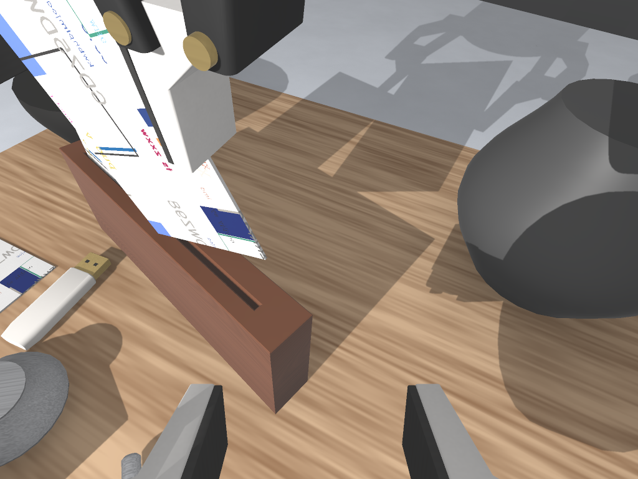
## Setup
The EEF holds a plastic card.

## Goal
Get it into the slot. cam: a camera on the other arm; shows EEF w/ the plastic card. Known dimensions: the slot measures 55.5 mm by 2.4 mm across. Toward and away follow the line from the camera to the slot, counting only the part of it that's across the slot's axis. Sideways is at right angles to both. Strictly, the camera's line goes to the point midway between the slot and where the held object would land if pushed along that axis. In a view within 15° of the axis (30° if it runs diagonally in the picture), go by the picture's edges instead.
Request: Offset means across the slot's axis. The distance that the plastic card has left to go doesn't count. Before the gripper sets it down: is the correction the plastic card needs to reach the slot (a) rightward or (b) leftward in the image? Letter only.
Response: b

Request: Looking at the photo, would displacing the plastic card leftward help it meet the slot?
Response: Yes

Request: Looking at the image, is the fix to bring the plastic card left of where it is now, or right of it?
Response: The fix is to bring it left.

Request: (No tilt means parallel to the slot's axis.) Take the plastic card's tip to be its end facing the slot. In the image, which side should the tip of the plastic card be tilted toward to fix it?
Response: Left

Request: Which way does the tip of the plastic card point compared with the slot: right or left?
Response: Right

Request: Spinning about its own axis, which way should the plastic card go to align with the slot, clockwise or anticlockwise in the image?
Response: It should go clockwise.

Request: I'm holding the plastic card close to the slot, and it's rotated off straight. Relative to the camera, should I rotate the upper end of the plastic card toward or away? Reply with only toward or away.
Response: toward

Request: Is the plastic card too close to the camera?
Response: Yes.

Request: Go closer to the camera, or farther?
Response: Farther.
